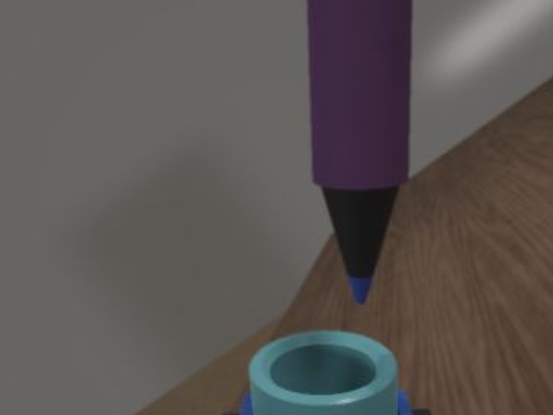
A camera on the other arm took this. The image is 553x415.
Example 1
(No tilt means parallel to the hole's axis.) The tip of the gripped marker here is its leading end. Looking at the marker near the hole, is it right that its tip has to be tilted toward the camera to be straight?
Yes

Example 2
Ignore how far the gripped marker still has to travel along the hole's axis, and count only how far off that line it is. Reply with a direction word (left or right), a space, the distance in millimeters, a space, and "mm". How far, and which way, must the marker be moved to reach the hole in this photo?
left 7 mm

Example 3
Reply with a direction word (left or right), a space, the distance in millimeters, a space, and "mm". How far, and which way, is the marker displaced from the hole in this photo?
right 7 mm

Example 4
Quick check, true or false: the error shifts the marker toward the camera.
False

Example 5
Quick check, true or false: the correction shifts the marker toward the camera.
True

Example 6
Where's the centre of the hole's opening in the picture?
[322, 361]

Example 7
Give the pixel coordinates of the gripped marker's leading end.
[360, 302]

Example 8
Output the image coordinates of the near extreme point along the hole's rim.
[321, 390]

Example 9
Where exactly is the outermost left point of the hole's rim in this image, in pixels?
[269, 362]

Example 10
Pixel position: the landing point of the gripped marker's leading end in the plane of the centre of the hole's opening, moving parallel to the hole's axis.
[362, 357]

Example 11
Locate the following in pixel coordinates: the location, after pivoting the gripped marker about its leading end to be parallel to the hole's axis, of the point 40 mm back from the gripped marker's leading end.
[353, 64]

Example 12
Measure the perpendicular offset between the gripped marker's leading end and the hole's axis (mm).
7 mm
